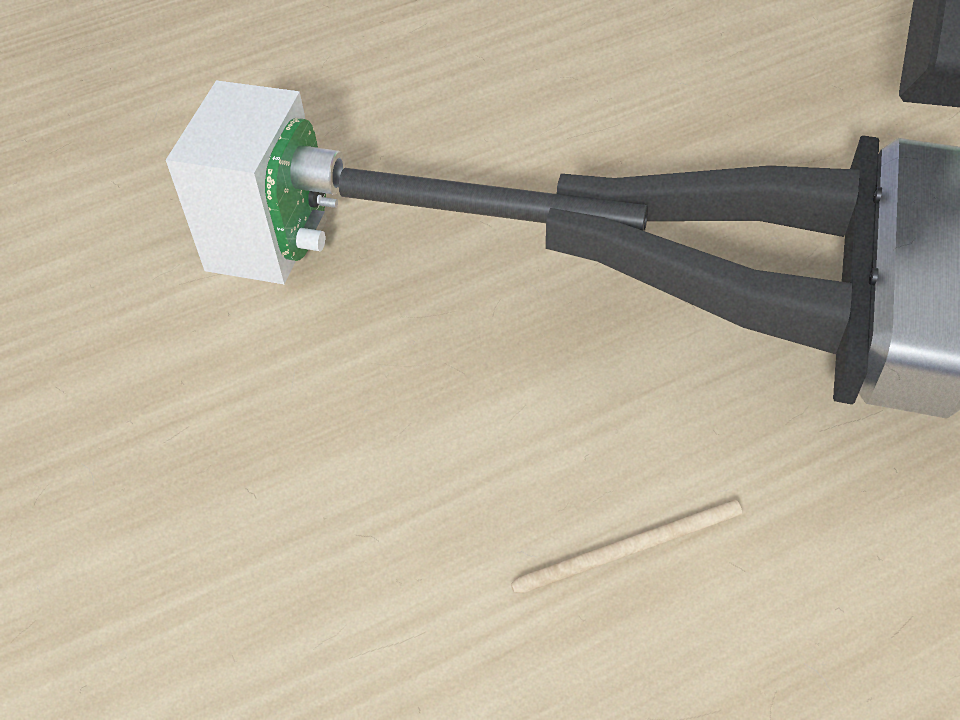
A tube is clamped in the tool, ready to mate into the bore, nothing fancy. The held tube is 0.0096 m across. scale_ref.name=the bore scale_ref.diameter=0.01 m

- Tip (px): (344, 182)
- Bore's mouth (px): (337, 172)
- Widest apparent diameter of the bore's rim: 30 px
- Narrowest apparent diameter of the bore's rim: 10 px
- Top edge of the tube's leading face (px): (345, 167)
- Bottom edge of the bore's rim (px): (335, 187)
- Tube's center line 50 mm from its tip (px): (491, 201)
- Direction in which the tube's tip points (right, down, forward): [-0.96, -0.15, 0.22]
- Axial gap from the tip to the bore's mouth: 0.0034 m

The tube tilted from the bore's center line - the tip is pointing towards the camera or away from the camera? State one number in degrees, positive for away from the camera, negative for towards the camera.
2

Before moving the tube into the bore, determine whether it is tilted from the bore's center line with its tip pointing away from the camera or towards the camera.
Away

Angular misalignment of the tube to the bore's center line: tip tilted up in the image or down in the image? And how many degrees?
Down, 1°

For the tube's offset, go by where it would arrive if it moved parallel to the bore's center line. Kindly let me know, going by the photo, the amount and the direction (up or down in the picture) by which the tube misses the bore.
Down, 2.7 mm
